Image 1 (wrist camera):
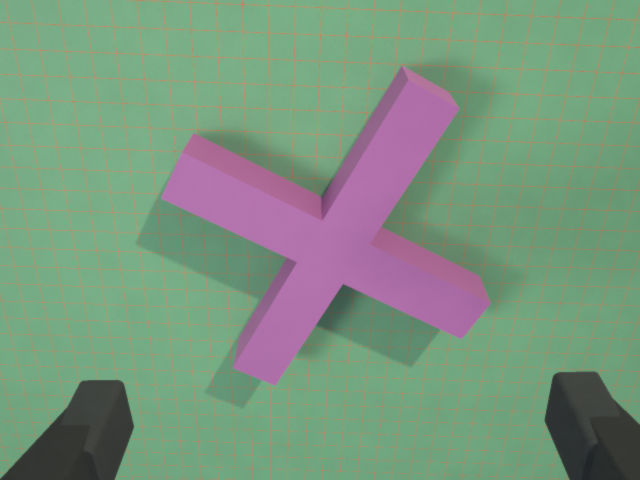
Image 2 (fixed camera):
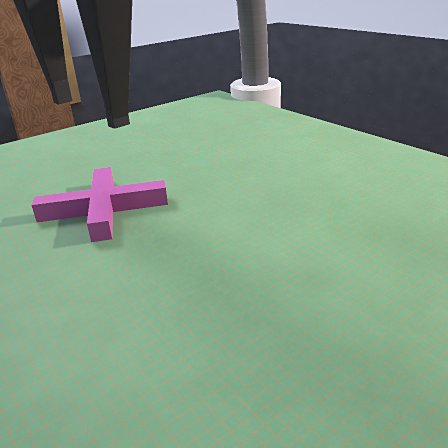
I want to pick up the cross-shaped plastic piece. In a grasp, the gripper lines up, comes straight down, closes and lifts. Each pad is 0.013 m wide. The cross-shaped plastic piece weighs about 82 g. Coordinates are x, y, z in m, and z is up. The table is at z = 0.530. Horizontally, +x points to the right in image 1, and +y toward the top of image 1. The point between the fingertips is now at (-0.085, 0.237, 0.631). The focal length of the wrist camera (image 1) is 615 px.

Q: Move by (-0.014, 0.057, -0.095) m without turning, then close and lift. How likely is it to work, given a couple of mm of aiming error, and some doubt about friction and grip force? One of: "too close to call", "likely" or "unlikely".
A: unlikely
